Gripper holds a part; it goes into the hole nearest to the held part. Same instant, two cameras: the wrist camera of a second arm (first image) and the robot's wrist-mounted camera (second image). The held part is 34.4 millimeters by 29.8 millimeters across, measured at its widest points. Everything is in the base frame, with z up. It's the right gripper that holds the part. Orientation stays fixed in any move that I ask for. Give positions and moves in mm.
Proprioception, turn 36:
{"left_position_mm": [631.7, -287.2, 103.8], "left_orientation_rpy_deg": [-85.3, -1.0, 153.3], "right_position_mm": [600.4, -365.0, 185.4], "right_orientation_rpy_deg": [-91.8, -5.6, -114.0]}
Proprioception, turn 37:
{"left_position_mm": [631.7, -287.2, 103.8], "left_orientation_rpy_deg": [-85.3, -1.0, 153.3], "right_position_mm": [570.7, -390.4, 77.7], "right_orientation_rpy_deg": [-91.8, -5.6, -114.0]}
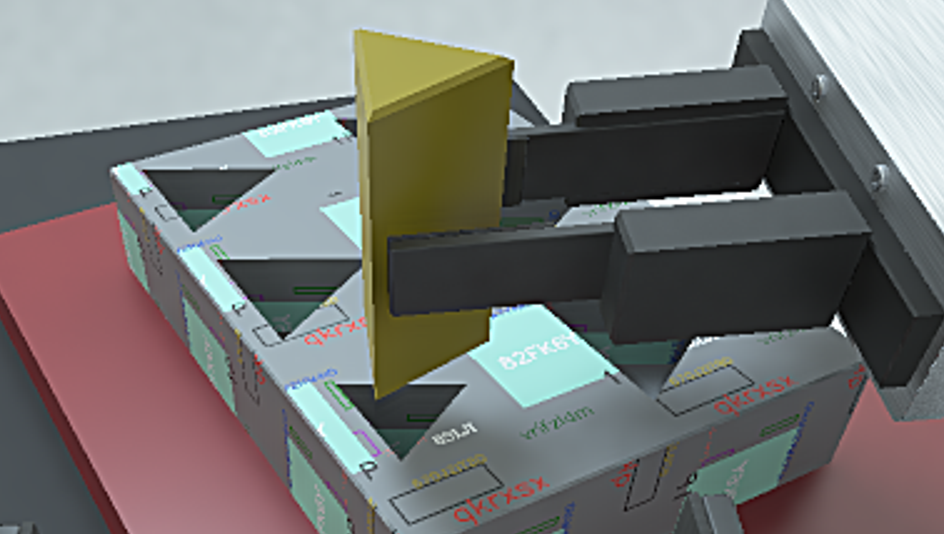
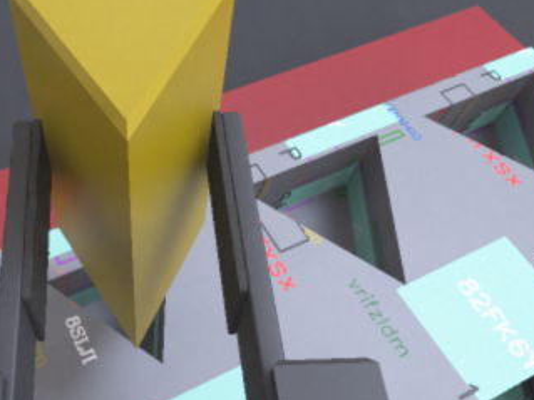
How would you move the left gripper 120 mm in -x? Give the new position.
[511.7, -287.2, 103.8]
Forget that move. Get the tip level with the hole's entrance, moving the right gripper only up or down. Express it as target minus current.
[0.0, 0.0, -17.9]
